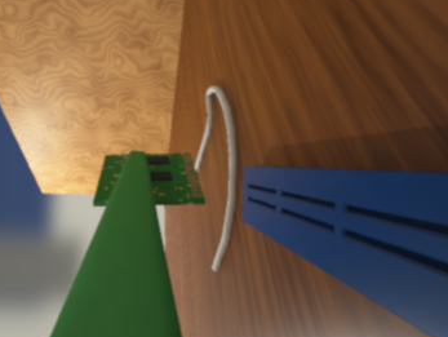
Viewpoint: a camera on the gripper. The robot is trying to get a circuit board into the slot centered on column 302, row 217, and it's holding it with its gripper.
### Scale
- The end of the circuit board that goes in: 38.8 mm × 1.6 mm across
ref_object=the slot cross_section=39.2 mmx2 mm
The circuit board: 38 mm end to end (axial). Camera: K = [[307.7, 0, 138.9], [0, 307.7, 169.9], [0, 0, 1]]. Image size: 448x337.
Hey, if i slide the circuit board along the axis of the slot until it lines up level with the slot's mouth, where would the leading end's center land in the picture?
[303, 177]

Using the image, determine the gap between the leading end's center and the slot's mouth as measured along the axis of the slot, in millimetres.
41.2 mm

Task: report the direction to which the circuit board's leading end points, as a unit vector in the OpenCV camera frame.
[1.00, -0.02, -0.02]

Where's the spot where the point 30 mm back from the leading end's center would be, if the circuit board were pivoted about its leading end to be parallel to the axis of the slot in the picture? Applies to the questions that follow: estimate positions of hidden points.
[120, 173]

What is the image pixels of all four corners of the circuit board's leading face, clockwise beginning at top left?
[190, 153], [205, 200], [205, 204], [189, 156]

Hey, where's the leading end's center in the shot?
[196, 175]

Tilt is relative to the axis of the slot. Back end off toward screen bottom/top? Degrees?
Toward screen bottom, 2°

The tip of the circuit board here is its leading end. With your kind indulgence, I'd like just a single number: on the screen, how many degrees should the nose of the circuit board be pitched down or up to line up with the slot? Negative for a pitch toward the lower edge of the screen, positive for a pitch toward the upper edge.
-2°

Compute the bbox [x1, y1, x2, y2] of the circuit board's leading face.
[189, 153, 205, 204]

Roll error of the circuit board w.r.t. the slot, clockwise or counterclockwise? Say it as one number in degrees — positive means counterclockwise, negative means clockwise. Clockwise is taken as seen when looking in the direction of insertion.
-26
